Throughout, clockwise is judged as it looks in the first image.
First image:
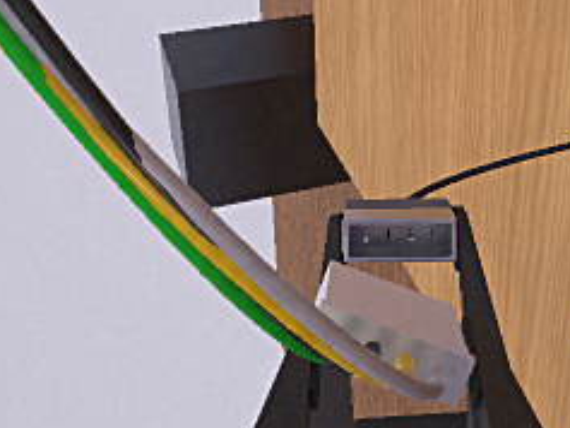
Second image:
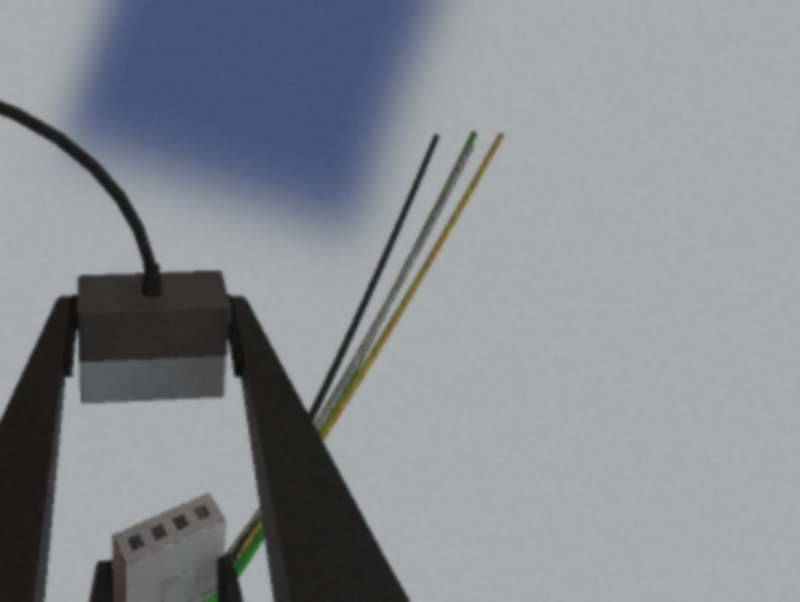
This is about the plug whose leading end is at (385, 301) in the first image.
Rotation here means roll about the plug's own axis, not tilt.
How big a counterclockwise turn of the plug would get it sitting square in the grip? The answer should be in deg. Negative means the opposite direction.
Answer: 22
